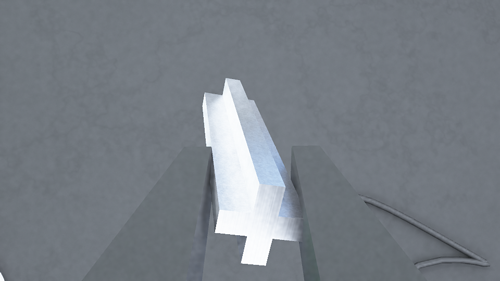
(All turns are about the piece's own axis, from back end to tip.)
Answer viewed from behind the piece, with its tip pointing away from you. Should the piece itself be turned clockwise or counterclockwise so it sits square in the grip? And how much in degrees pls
12° counterclockwise
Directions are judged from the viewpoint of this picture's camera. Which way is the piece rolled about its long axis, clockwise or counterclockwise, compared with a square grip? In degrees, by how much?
12° clockwise
